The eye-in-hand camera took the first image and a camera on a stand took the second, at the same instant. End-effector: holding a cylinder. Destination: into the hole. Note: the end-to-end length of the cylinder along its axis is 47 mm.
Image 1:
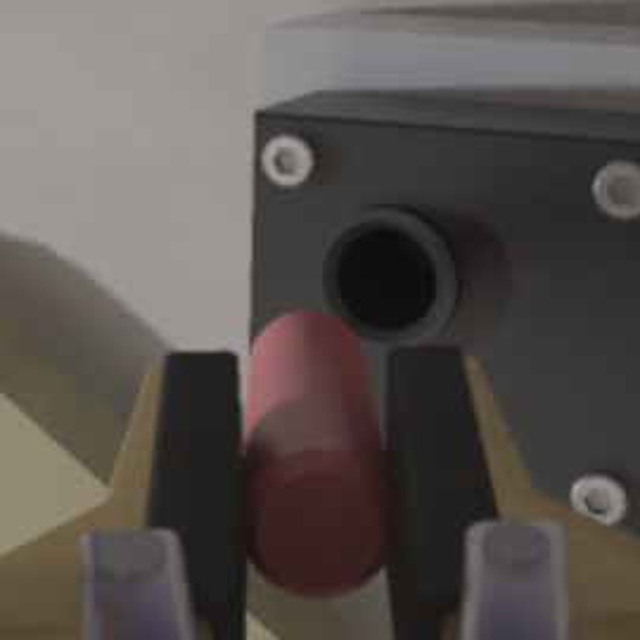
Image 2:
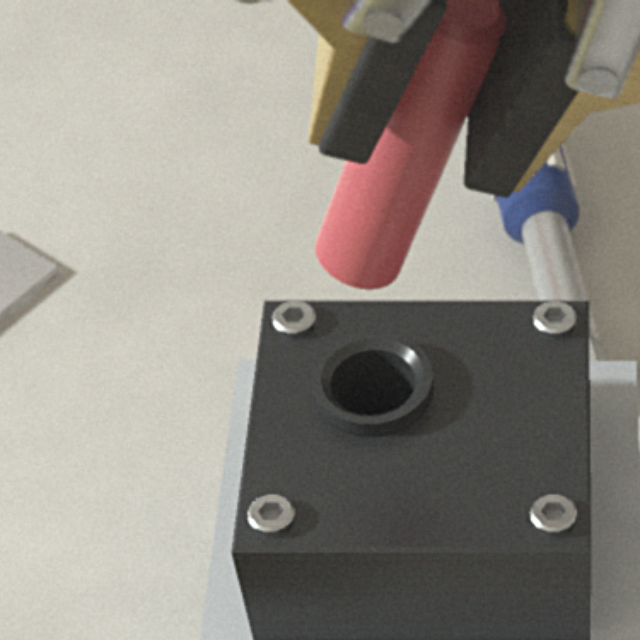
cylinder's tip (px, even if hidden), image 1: [307, 364]
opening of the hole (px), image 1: [383, 282]
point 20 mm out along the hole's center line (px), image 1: [330, 322]
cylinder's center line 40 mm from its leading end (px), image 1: [316, 496]
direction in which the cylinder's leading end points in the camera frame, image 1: [0.01, -0.22, 0.98]
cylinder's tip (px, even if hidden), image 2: [355, 262]
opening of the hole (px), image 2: [372, 376]
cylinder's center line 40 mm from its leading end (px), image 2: [443, 46]
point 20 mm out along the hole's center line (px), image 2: [360, 286]
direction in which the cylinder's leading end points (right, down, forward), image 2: [-0.36, 0.58, 0.73]
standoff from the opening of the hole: 28 mm
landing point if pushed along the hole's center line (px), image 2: [372, 390]
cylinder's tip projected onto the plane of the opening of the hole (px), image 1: [383, 303]

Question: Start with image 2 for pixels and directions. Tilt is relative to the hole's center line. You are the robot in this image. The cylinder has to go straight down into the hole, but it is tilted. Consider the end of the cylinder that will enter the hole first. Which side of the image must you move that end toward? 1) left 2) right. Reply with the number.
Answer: 2

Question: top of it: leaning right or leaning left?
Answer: right

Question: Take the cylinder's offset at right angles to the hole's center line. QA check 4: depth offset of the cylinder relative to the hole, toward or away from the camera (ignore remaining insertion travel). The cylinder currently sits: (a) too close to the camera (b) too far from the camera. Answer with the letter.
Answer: a

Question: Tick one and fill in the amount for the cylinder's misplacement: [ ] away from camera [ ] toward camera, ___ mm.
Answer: Toward camera, 3 mm
